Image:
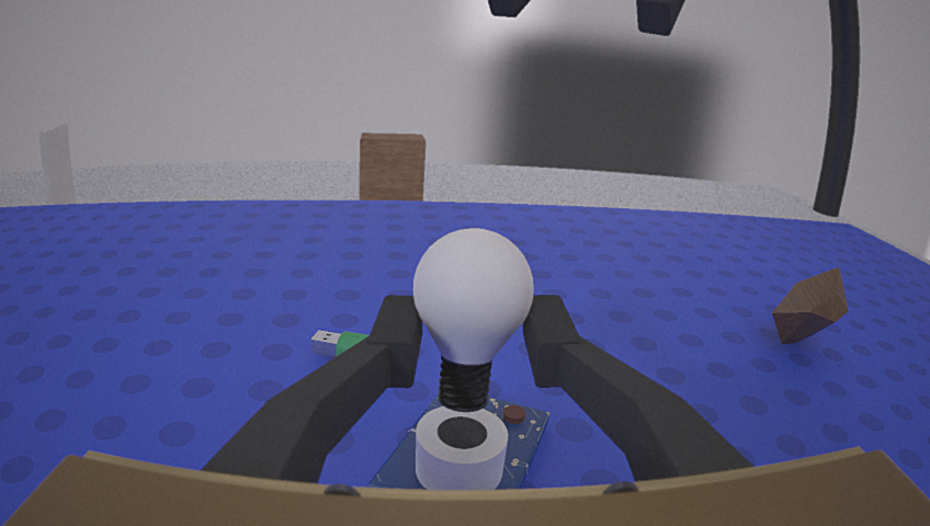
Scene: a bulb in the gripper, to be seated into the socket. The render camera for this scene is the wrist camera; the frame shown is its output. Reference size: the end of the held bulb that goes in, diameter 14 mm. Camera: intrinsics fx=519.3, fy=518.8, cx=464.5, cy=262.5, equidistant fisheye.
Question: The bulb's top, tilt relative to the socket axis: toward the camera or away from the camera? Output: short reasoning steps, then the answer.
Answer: If it were straight, the bulb would be seen about 53° from end-on
It's seen about 63° from end-on
Its top leans 63 - 53 = 10° away from the camera, so its lower end points toward the camera
Answer: away
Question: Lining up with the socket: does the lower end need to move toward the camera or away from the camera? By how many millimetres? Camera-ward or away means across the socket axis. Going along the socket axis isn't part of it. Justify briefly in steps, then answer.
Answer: Lower end at [462, 401], socket at [462, 432]
Gap along the axis ≈ 12.0 mm
Pushed straight in, it lands at [459, 434]
Its miss has a component of 2.5 px toward the camera
Scale that way ≈ 2.25 px/mm
Offset = 2.5 / 2.25 = 1.1 mm
Answer: away, 1.1 mm
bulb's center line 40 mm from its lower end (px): [476, 256]
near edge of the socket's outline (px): [460, 448]
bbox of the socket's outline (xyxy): [436, 416, 487, 449]
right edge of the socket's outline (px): [487, 434]
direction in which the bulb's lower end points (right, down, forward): [-0.09, 0.98, 0.20]
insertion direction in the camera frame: [-0.07, 0.93, 0.37]
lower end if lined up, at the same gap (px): [465, 399]
